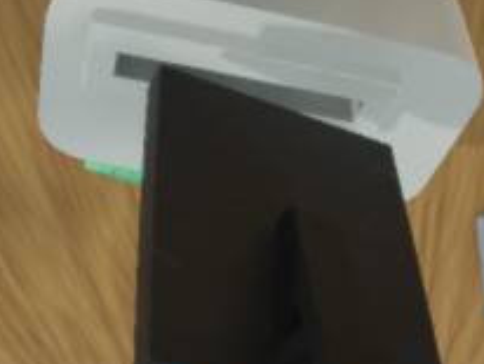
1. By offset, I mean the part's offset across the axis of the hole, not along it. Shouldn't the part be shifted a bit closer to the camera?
No

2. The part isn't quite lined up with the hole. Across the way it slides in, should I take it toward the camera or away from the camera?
away

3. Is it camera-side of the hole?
Yes.

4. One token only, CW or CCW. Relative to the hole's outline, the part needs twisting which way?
CCW

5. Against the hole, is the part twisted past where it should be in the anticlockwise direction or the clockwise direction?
clockwise

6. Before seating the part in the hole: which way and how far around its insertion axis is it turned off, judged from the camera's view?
clockwise 13°

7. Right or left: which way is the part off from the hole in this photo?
It's off to the right.

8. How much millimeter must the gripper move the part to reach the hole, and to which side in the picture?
6.8 mm to the left

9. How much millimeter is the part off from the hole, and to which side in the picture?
6.8 mm to the right

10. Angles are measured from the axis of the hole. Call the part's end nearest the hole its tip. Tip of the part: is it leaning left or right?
Left.
